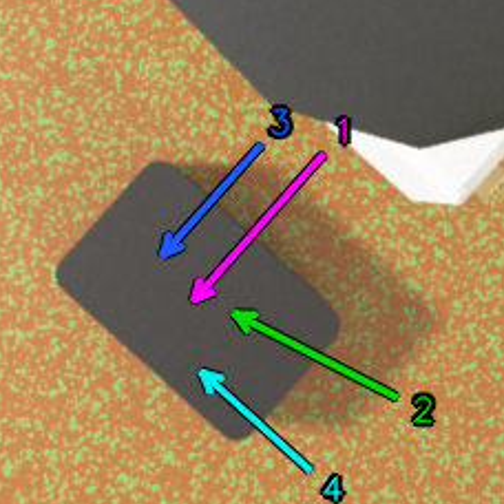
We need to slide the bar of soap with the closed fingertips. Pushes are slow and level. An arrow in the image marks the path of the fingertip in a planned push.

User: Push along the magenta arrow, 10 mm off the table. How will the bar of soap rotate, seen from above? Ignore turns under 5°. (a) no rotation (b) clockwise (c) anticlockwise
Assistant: a
